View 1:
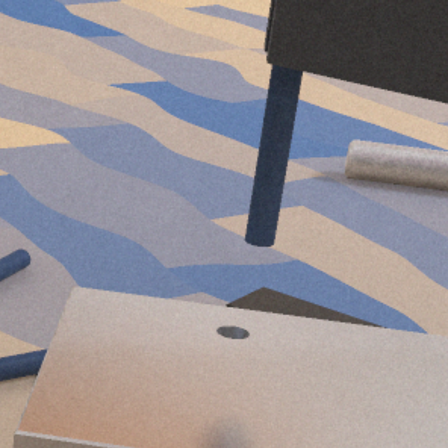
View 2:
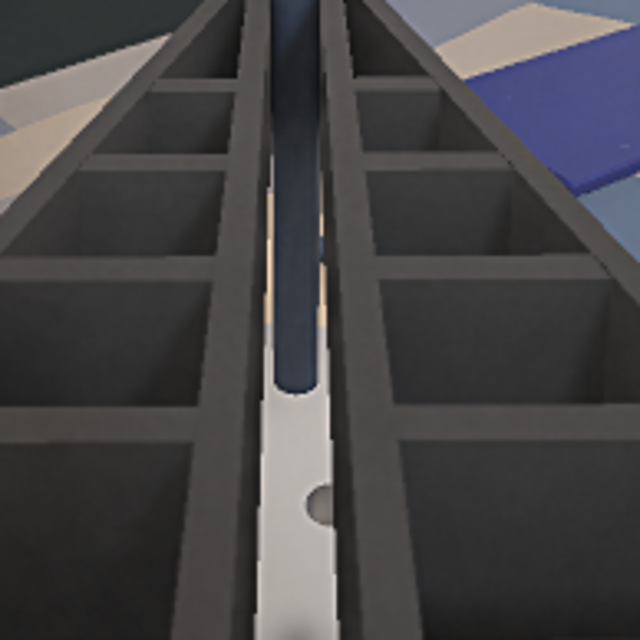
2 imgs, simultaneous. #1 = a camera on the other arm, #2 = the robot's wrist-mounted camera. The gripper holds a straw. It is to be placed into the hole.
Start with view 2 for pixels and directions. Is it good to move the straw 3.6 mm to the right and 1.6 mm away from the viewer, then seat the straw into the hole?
Yes. It's already straight, so go ahead.
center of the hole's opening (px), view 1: (233, 332)
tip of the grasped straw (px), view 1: (259, 241)
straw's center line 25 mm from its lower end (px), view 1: (285, 80)
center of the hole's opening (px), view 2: (330, 504)
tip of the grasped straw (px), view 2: (296, 378)
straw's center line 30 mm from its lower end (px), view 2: (295, 108)
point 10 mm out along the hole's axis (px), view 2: (331, 425)
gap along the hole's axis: 17.1 mm
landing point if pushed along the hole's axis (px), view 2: (296, 516)
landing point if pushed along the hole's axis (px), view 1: (243, 342)

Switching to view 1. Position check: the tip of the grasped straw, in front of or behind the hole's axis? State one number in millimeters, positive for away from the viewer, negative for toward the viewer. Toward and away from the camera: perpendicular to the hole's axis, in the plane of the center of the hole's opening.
-3.5
